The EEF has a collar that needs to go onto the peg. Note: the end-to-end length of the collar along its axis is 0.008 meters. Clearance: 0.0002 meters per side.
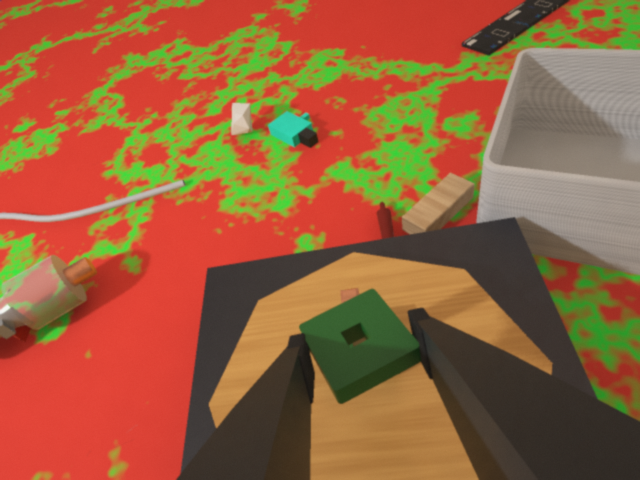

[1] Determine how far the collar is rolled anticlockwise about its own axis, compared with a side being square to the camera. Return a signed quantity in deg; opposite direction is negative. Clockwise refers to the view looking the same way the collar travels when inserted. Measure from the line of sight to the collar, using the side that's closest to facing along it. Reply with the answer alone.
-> 14

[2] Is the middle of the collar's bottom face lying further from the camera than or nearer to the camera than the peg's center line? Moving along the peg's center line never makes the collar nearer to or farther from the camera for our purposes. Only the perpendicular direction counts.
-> nearer

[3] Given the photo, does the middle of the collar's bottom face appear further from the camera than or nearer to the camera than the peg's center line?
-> nearer

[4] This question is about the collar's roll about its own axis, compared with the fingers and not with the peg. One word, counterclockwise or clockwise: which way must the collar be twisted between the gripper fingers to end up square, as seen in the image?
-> clockwise

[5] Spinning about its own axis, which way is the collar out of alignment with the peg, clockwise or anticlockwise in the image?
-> It's out anticlockwise.

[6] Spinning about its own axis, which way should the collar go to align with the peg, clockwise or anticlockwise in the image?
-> It should go clockwise.

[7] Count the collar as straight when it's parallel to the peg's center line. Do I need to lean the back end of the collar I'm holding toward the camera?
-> Yes.
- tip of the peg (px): (349, 295)
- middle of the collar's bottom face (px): (359, 349)
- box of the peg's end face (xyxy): [342, 288, 356, 301]
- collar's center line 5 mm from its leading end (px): (357, 340)
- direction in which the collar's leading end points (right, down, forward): [0.25, 0.73, 0.64]
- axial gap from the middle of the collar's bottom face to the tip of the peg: 6.2 mm
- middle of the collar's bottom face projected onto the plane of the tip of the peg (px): (362, 358)
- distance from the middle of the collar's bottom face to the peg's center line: 25.2 mm
